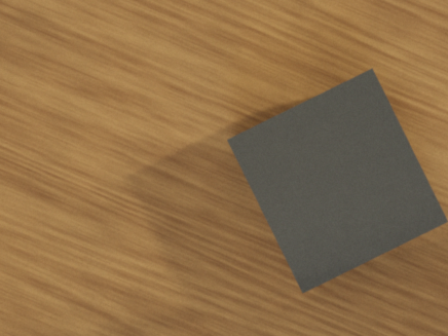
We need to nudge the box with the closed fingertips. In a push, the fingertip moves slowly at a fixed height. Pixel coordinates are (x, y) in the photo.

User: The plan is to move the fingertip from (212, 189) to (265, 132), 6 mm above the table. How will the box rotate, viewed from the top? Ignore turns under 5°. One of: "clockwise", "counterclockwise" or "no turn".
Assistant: clockwise
